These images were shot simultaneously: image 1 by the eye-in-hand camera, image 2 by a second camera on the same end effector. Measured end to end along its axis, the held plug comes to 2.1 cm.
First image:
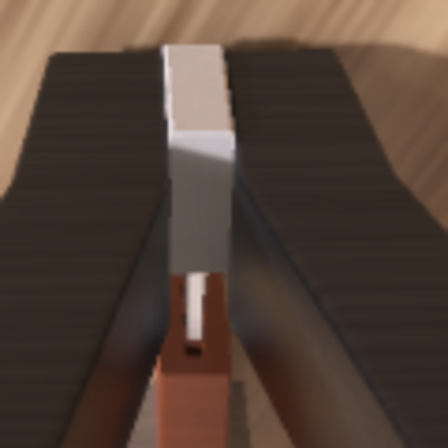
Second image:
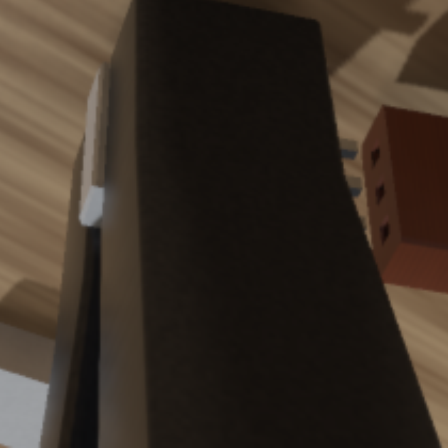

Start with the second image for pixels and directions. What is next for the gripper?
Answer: It's lined up and straight, so guide it straight in.
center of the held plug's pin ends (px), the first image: (191, 303)
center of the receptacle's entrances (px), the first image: (192, 317)
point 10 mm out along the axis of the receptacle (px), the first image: (194, 224)
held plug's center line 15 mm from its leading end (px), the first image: (195, 156)
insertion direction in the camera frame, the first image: [0.00, 0.82, 0.58]
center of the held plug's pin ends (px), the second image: (359, 187)
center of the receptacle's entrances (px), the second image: (379, 190)
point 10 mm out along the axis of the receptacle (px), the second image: (256, 168)
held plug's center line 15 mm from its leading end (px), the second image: (171, 154)
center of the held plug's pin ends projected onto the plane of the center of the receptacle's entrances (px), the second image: (379, 191)
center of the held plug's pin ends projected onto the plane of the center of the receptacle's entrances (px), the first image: (191, 317)

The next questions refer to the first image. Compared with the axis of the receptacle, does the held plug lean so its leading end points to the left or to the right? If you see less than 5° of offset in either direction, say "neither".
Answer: neither
